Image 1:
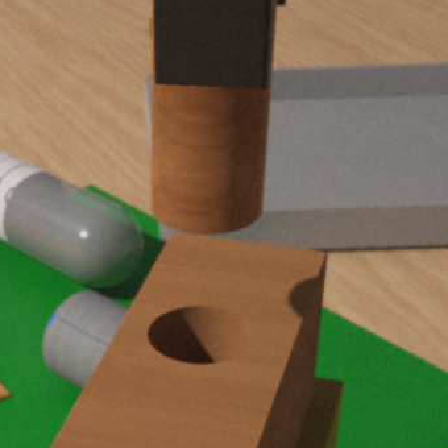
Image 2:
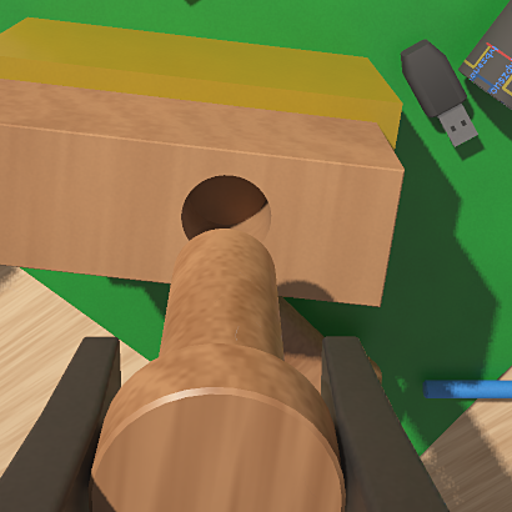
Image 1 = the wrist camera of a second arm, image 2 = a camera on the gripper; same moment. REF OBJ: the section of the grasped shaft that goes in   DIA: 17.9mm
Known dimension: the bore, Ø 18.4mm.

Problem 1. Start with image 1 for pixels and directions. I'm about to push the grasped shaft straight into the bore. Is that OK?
Yes. It's lined up and straight, so guide it straight in.
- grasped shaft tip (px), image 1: (206, 207)
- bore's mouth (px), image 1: (200, 334)
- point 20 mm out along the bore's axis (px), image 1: (204, 231)
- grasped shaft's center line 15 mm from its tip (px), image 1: (209, 118)
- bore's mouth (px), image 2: (226, 217)
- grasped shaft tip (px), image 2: (224, 276)
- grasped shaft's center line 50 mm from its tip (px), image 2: (217, 494)
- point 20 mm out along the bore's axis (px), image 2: (224, 263)
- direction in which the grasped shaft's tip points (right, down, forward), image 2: [0.00, -0.22, 0.98]
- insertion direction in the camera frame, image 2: [0.00, -0.22, 0.98]
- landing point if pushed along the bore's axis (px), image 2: (226, 218)
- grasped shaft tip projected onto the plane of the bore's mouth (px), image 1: (201, 334)
